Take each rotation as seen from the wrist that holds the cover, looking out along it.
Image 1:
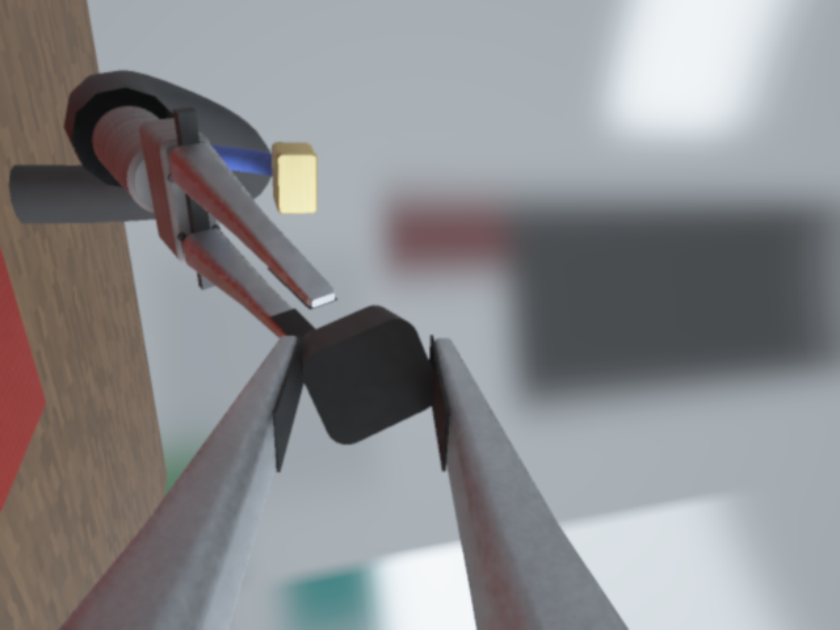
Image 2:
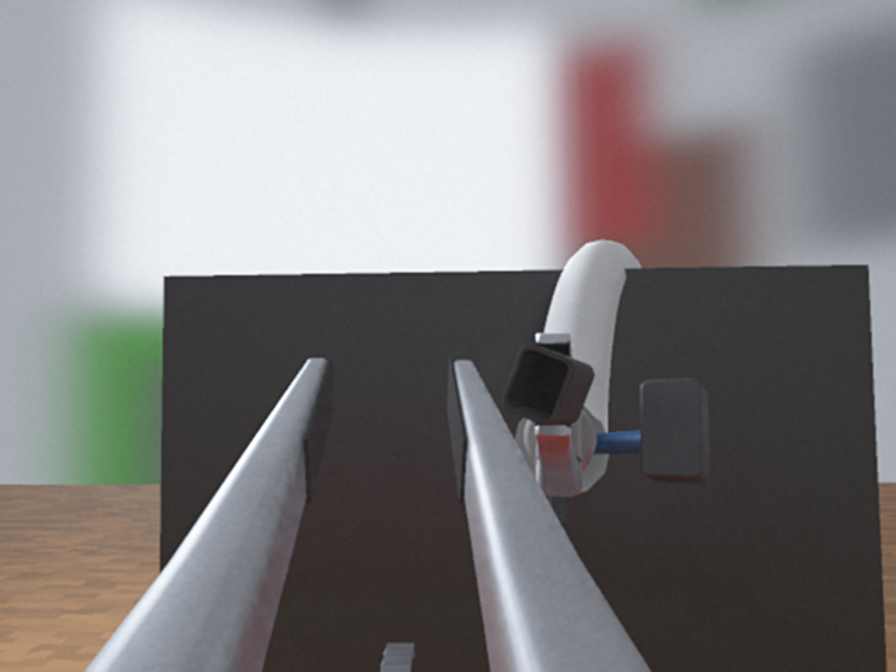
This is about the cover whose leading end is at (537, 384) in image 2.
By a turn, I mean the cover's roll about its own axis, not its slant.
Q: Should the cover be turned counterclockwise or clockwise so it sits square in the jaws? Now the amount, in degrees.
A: clockwise, 24 deg
